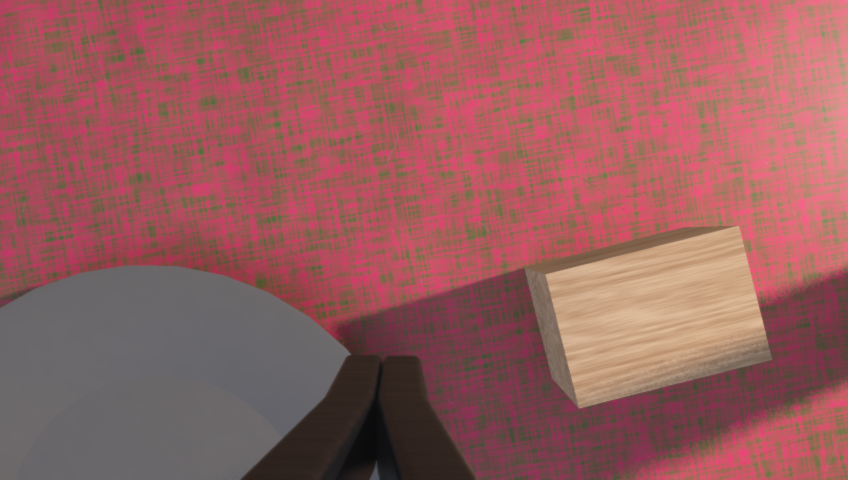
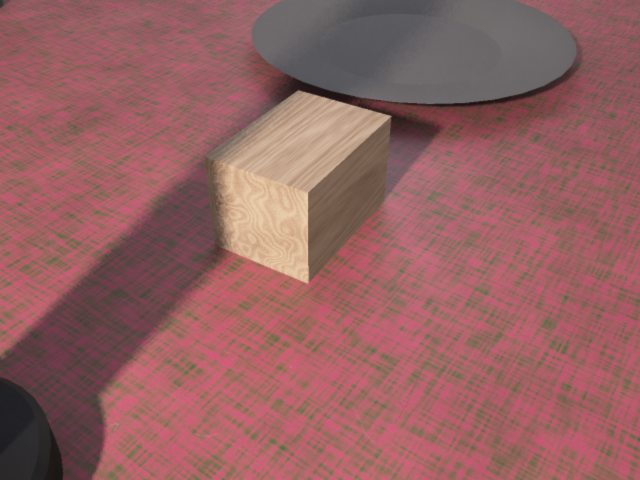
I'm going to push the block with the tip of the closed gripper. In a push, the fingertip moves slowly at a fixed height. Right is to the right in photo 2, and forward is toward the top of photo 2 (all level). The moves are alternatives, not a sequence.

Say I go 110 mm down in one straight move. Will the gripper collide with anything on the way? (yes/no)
no

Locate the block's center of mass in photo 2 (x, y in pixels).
(303, 180)

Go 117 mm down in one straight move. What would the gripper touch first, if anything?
Nothing

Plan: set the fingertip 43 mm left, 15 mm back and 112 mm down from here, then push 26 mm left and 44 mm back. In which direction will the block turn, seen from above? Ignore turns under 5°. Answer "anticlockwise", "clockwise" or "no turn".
anticlockwise

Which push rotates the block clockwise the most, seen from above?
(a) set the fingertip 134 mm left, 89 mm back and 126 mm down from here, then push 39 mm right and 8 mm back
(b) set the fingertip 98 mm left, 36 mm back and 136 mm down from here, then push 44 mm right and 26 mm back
(b)

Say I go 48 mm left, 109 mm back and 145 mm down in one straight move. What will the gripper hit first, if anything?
The block

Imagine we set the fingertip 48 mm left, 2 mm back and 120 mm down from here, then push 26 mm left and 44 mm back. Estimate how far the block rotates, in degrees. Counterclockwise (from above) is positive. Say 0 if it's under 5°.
17
